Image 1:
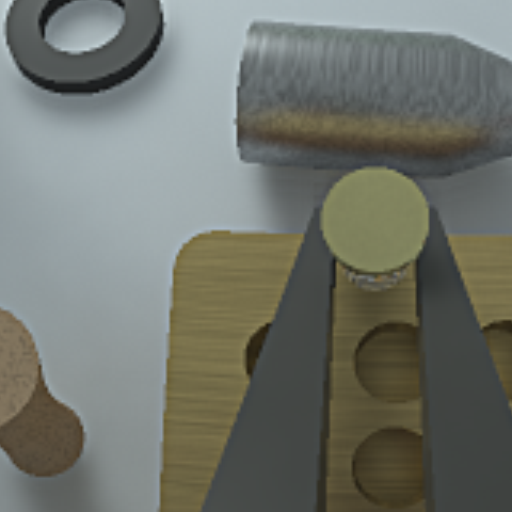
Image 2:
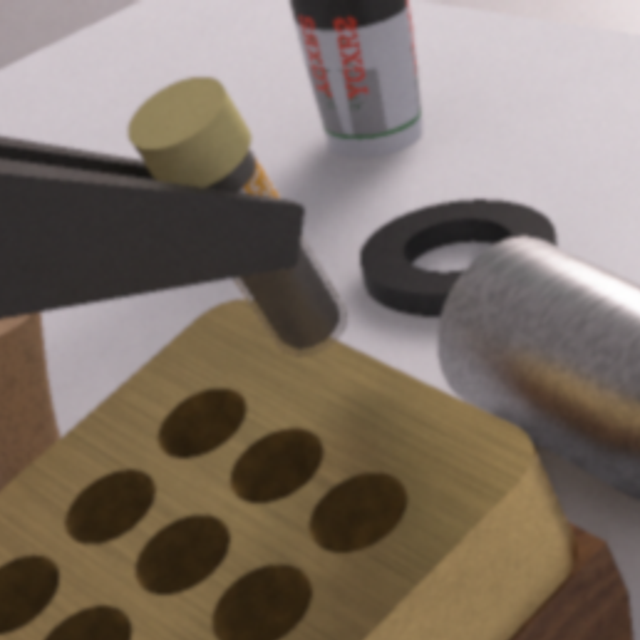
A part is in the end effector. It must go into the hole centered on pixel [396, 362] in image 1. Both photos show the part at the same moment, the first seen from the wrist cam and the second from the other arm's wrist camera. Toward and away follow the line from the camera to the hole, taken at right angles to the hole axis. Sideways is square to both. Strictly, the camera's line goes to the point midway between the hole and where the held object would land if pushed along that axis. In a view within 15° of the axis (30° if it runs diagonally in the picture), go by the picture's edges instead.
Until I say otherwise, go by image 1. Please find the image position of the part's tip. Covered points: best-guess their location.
[375, 257]
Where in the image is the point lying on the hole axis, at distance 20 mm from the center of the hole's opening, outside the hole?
[399, 353]
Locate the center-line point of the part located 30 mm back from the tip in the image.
[375, 228]
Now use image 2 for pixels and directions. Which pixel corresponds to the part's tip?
[314, 330]
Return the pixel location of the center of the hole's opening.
[276, 465]
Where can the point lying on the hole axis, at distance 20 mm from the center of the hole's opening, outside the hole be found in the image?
[210, 361]
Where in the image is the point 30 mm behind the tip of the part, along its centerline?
[207, 161]
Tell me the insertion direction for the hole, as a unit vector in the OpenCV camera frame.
[0.27, 0.61, 0.75]
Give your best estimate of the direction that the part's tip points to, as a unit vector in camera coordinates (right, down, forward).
[0.30, 0.57, 0.76]
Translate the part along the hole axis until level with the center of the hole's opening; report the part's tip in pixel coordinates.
[342, 380]
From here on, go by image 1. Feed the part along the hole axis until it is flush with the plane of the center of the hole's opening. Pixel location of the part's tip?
[375, 267]
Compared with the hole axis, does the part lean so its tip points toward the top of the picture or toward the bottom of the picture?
Up
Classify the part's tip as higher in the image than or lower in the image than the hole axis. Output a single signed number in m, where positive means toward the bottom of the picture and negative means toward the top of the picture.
-0.0162
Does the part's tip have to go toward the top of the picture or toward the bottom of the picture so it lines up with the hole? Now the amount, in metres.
Down, 0.0162 m
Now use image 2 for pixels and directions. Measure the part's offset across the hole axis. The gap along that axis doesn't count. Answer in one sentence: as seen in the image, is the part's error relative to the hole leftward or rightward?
Its error is rightward.
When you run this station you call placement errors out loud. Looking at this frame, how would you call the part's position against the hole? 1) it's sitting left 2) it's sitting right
2
